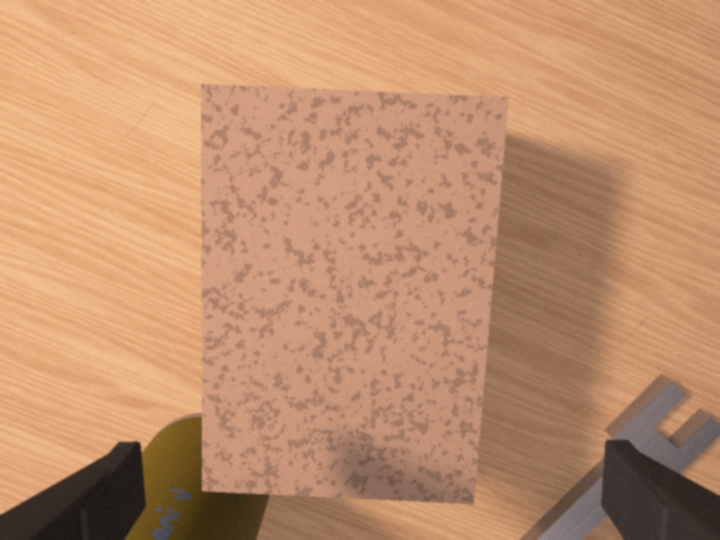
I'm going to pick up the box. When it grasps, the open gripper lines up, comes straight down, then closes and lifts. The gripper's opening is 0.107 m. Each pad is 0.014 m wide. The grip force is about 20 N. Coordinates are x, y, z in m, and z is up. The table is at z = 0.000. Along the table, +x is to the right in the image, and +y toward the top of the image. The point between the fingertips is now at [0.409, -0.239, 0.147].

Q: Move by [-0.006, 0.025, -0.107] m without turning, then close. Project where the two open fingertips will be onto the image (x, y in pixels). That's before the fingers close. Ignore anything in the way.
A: [224, 280] and [487, 278]

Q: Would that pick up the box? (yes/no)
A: yes
